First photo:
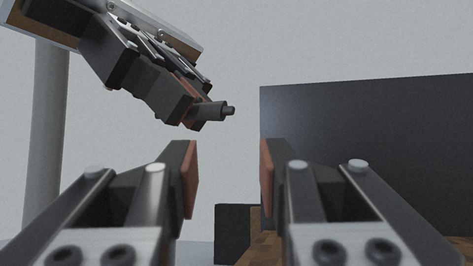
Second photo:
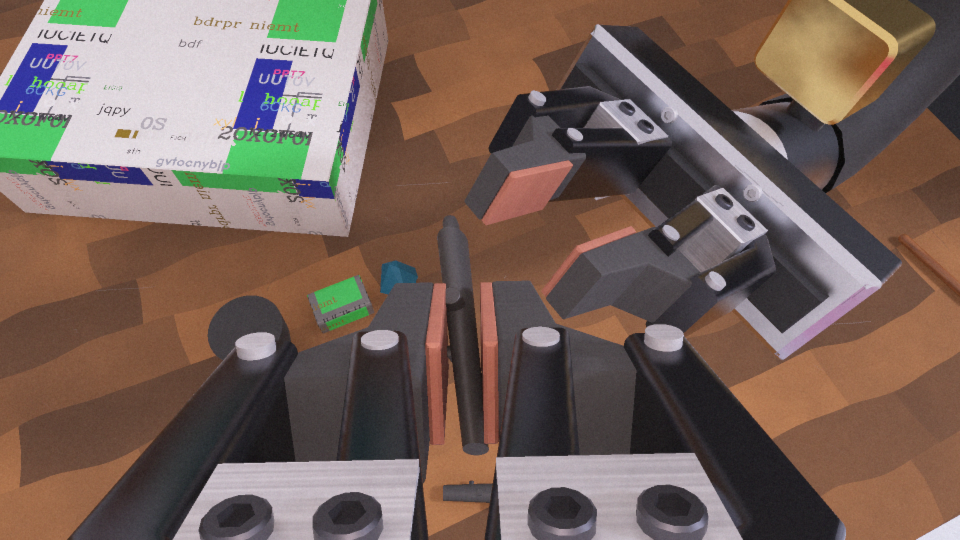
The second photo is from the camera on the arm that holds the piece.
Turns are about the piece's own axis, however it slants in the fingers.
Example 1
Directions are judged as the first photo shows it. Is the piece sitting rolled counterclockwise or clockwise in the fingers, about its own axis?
Clockwise

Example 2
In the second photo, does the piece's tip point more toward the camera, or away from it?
Away

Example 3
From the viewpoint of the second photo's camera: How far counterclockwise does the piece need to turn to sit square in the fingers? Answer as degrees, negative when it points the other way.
-13

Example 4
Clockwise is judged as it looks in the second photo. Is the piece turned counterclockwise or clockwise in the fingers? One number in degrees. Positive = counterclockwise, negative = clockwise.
13

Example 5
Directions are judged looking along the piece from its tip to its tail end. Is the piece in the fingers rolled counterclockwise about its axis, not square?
No
